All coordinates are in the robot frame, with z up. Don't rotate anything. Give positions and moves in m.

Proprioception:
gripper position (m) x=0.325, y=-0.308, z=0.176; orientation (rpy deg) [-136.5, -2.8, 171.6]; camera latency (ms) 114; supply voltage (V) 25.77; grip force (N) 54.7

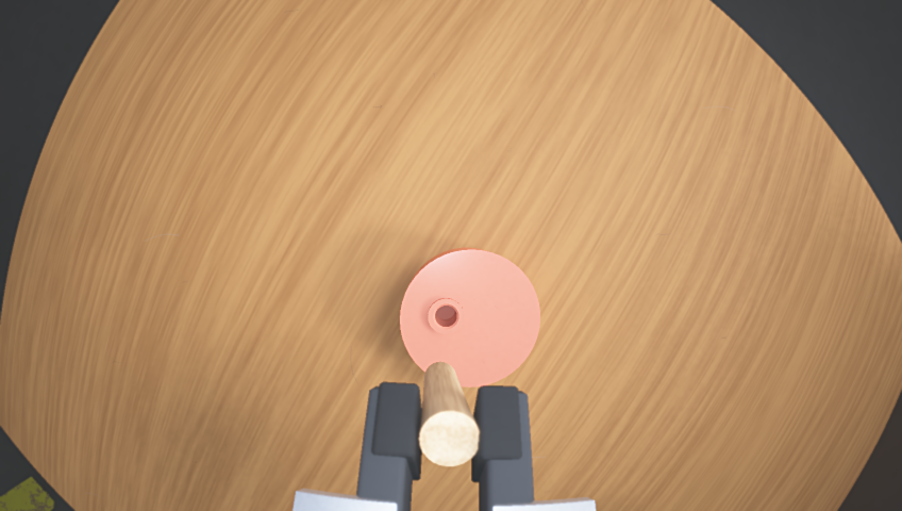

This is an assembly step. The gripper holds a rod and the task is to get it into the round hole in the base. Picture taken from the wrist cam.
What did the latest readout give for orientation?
[-136.5, -2.8, 171.6]
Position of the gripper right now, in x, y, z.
x=0.325, y=-0.308, z=0.176
